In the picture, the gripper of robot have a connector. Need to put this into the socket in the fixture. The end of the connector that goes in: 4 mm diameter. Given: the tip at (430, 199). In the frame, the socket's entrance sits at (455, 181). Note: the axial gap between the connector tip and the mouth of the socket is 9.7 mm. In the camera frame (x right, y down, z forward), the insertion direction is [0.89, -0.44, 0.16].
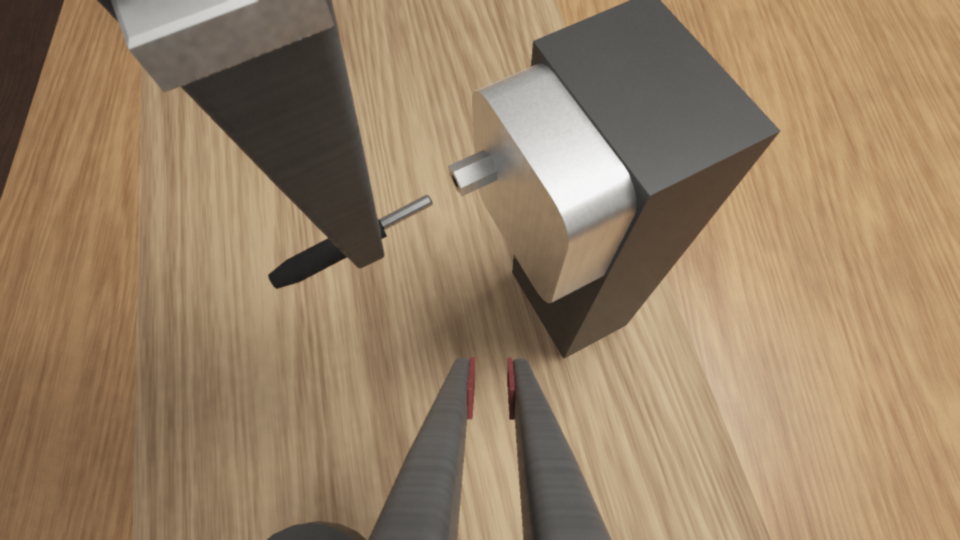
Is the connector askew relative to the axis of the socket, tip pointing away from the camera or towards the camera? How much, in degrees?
6° towards
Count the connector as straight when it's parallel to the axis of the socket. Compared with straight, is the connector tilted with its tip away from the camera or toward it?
It's tilted with its tip toward the camera.
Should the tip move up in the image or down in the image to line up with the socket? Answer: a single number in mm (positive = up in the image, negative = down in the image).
1.9
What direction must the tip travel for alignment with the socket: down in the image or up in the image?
Up
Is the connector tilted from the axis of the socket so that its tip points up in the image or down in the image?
Up
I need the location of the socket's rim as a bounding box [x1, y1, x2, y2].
[451, 174, 458, 187]
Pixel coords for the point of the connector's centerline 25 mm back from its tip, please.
(361, 235)
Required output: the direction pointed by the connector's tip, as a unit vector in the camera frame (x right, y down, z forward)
[0.88, -0.47, 0.06]
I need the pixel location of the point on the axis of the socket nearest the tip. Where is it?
(428, 193)
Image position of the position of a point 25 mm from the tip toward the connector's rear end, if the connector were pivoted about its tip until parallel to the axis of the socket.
(359, 232)
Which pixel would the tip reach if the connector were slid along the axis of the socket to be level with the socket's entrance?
(457, 186)
